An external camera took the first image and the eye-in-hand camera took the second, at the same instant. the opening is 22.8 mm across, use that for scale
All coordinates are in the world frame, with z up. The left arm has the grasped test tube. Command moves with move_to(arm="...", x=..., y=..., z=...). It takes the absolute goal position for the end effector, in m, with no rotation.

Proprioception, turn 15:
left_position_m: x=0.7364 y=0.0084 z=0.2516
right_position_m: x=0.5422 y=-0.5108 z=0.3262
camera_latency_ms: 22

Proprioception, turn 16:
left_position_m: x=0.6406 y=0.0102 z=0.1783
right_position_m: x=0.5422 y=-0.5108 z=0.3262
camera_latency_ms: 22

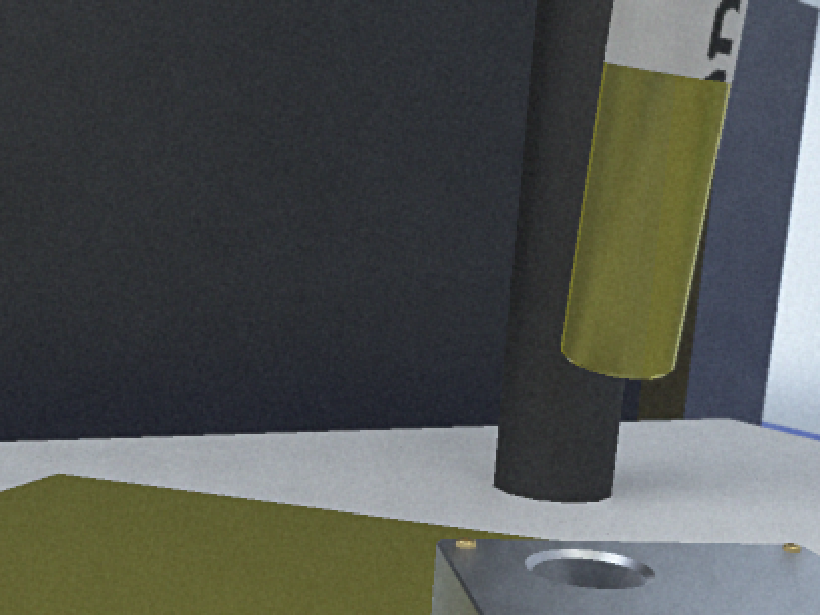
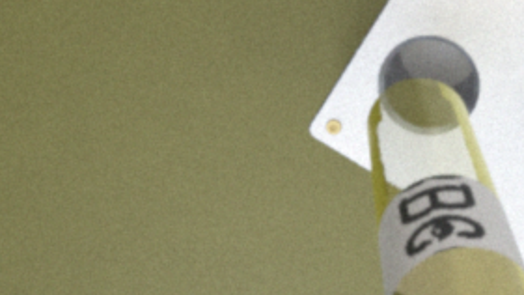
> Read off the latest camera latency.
22 ms
